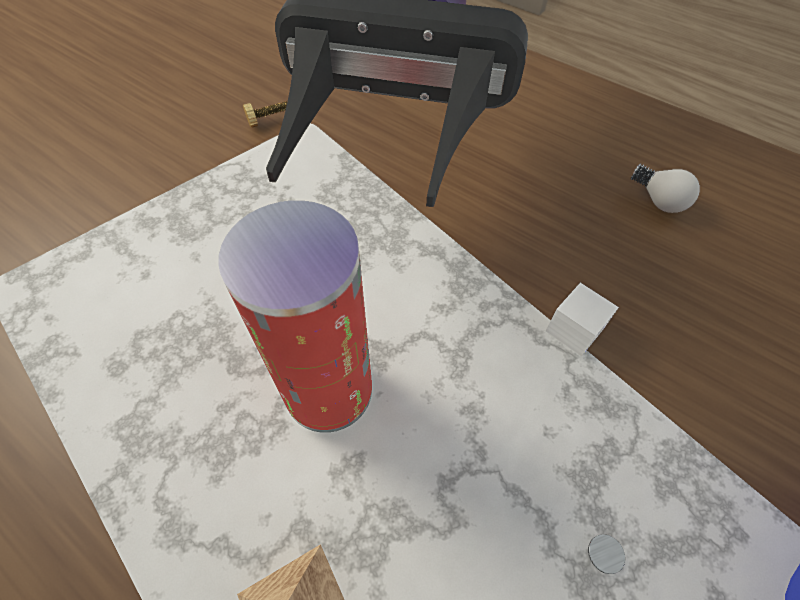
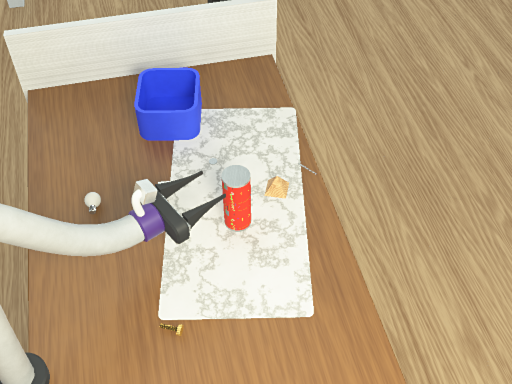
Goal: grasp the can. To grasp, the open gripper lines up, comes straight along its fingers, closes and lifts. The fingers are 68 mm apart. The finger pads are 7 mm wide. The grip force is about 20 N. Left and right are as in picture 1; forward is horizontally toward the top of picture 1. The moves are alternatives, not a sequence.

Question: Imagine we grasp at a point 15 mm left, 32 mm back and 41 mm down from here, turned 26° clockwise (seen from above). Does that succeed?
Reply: Yes.

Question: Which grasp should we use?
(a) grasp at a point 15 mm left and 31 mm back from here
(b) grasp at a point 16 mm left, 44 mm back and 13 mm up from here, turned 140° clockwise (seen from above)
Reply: (a)

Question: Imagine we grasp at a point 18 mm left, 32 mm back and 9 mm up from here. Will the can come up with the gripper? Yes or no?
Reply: No

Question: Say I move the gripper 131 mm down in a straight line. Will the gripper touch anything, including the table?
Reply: Yes.

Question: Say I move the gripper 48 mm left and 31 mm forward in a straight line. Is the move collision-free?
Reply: Yes

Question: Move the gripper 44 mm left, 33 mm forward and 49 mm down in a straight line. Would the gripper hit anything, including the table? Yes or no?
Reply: No

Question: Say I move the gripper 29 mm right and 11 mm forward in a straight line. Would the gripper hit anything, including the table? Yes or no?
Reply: No

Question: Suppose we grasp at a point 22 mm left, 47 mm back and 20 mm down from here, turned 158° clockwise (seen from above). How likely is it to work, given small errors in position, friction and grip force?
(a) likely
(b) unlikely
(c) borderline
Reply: c
